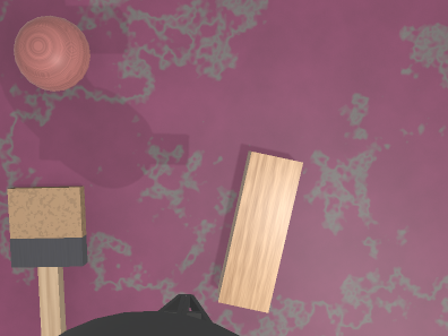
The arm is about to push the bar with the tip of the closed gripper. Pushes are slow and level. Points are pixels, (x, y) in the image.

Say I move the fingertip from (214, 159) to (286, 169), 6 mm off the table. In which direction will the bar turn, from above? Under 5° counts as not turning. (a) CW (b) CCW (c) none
a
